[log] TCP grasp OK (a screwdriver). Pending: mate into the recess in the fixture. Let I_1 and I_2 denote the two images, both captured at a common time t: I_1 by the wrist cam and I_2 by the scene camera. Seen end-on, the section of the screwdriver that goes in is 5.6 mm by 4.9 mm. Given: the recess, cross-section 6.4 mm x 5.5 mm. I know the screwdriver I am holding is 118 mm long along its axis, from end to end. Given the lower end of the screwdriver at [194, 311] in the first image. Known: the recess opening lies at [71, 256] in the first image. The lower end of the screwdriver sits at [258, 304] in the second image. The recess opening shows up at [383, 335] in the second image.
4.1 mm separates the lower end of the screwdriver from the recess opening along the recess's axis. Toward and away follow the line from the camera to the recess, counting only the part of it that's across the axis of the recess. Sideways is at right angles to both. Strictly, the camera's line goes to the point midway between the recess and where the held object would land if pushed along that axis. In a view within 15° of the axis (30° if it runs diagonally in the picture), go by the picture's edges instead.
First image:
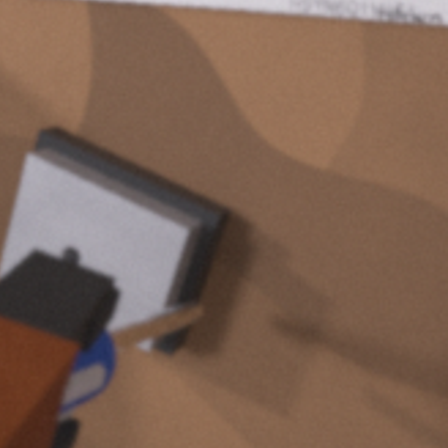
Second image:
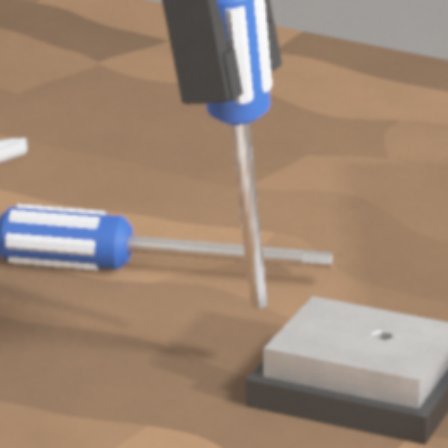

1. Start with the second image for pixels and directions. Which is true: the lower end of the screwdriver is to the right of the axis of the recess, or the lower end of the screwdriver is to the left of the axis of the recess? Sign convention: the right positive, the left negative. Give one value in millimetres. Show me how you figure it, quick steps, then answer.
Tip at [258, 304], recess at [383, 335]
Gap along the axis ≈ 4.1 mm
Pushed straight in, it lands at [258, 316]
Its miss has a component of 125.3 px to the left
Scale that way ≈ 3.19 px/mm
Offset = 125.3 / 3.19 = 39.3 mm
Final answer: -39.3

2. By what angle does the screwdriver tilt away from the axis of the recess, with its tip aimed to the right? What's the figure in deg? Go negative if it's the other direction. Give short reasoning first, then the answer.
Tip at [258, 304]
50 mm back along its center line: [245, 173]
If it were straight, that would be at [262, 156]
The difference has a component of 15.4 px to the left
At about 3.29 px/mm, that's 15.4 / 3.29 = 4.7 mm
Its back end leans asin(4.7 / 50) = 5° that way, so its tip points to the right
Final answer: +5

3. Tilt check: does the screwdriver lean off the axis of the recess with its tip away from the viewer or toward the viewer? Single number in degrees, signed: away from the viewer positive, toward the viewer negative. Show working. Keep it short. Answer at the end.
If it were straight, the screwdriver would be seen about 64° from end-on
It's seen about 52° from end-on
Its back end leans 64 - 52 = 12° toward the viewer, so its tip points away from the viewer
Final answer: +12

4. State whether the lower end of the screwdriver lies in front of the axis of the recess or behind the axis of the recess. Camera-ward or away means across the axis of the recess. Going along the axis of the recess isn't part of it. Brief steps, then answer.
The second image: tip at [258, 304], recess at [383, 335]
The first image: tip at [194, 311], recess at [71, 256]
Let g be the gap along the axis, d the offset away from the second image's camera, and s the offset to the right in the second image
s ≈ -39.3 mm
In the second image it looks 7.8 mm out along the axis: 0.9 g + 0.45 d + 0.02 s = 7.8
In the first image it looks 27.7 mm across the axis (down is positive): 0.89 d - 0.46 s = 27.7
Solving: g = 4.1 mm, d = 10.8 mm
Final answer: Behind

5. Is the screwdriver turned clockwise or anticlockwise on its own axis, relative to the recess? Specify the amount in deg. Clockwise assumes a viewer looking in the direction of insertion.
Unclear from this view: probably between 4 deg clockwise and 29 deg anticlockwise. A closer look or another angle would help.
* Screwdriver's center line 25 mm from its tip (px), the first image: [162, 322]
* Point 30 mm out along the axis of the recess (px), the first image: [6, 287]
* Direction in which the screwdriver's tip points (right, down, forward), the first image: [0.10, -0.11, 0.99]
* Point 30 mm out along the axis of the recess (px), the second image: [387, 247]
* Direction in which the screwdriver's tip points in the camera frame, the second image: [0.04, 0.86, 0.52]
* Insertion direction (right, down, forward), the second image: [-0.05, 0.95, 0.32]
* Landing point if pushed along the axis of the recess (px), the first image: [200, 306]

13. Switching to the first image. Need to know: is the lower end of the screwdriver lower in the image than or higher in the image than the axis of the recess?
Lower

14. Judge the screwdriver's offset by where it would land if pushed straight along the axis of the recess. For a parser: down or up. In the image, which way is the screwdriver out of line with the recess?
down

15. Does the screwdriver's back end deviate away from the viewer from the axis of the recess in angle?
No

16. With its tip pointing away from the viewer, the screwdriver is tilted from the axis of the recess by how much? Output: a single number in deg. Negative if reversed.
+11
